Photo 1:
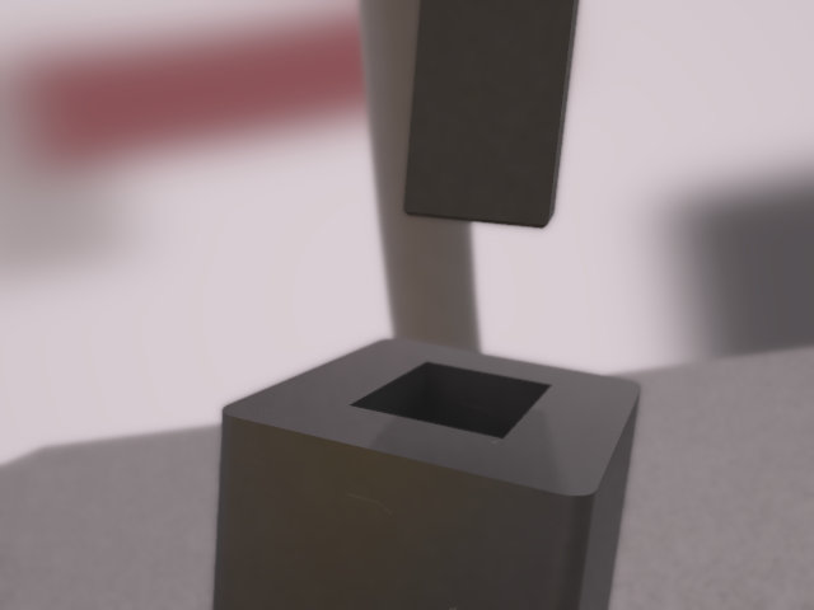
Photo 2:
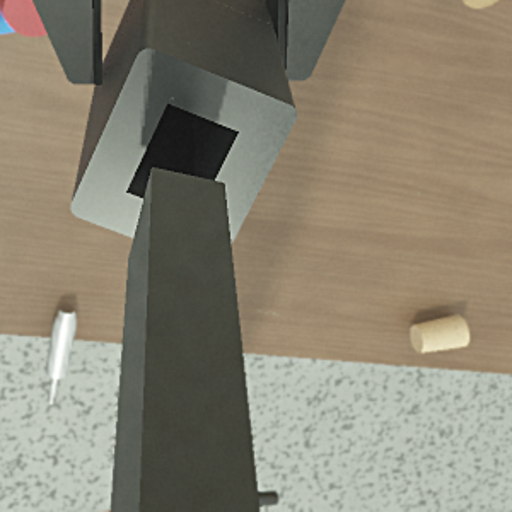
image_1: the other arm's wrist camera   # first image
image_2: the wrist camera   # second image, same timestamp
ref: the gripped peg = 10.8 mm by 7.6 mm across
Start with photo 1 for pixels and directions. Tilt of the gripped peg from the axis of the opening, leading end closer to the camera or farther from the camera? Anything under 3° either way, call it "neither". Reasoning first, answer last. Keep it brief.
If it were straight, the gripped peg would be seen about 87° from end-on
It's seen about 86° from end-on
Its back end leans 87 - 86 = 1° closer to the camera, so its leading end points farther from the camera
Final answer: neither

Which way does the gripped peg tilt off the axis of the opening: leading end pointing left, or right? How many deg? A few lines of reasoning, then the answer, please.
Leading end at (485, 216)
10 mm back along its center line: (503, 38)
If it were straight, that would be at (504, 38)
The difference has a component of 0.9 px left
At about 17.92 px/mm, that's 0.9 / 17.92 = 0.1 mm
Its back end leans asin(0.1 / 10) = 1° that way, so its leading end points right
Final answer: 1° right

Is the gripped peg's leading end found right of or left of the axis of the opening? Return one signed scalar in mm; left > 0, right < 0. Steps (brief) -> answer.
Leading end at (485, 216), opening at (459, 394)
Gap along the axis ≈ 10.4 mm
Pushed straight in, it lands at (467, 387)
Its miss has a component of 8.0 px right
Scale that way ≈ 16.82 px/mm
Offset = 8.0 / 16.82 = 0.5 mm
Final answer: -0.5

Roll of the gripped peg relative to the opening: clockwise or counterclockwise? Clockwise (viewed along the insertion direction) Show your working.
Across its leading end, its midline runs from (422, 210) to (551, 223)
Matched to the opening, that would run from (425, 210) to (550, 223)
So it's rolled about 10° counterclockwise
Final answer: Counterclockwise

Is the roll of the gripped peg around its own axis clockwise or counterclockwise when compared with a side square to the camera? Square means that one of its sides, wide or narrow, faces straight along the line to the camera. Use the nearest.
Clockwise

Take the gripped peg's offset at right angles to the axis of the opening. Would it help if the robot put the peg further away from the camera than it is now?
No
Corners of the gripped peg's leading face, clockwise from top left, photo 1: (402, 215), (438, 206), (554, 217), (547, 230)
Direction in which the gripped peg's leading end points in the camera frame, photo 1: [-0.08, 0.98, 0.18]
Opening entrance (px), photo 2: (181, 162)
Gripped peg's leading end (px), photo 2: (175, 220)
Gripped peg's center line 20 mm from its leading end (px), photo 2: (176, 331)
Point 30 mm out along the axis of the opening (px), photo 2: (183, 315)
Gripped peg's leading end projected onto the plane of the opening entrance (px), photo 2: (175, 175)

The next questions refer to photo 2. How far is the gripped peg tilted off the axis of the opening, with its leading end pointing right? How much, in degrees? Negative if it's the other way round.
0

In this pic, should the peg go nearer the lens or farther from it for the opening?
Nearer
